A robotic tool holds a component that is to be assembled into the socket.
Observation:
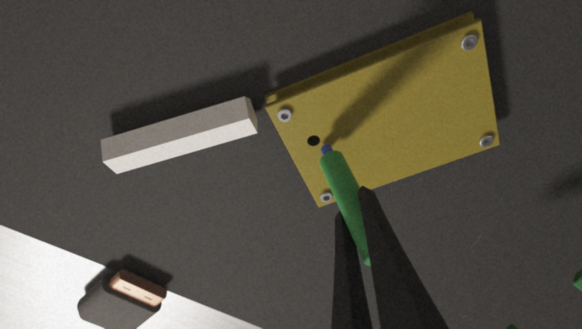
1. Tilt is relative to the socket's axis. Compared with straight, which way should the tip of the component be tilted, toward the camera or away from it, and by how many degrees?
Away from the camera, 6°
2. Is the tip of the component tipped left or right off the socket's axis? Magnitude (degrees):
left, 10°
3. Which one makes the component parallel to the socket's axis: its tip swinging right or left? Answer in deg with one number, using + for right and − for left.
10
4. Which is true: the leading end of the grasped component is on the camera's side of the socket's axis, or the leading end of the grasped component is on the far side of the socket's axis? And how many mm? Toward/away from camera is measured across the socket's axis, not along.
far side, 4 mm
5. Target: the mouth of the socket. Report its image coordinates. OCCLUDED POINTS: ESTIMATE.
(313, 140)
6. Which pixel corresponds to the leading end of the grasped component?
(325, 148)
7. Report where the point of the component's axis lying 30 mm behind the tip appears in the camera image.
(352, 202)
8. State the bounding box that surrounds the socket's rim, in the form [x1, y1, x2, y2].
[307, 135, 320, 146]
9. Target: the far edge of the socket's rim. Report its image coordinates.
(314, 146)
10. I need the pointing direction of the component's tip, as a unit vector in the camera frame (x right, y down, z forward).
[-0.25, -0.64, 0.72]
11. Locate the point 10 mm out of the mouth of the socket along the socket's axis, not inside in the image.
(316, 155)
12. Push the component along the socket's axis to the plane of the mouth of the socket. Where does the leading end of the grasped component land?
(325, 146)
